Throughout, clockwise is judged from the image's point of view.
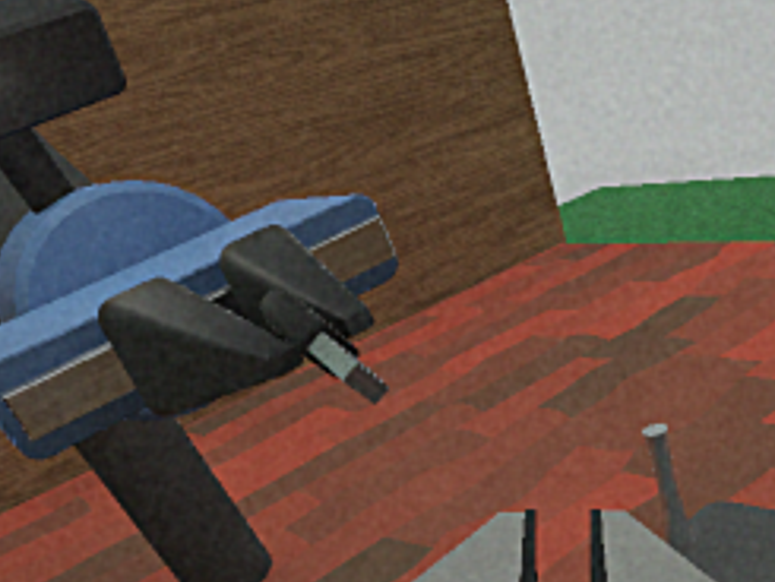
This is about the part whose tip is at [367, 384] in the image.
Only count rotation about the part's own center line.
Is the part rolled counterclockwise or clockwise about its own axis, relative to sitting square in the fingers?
Counterclockwise
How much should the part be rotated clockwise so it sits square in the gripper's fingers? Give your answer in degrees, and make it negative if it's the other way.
+29.2
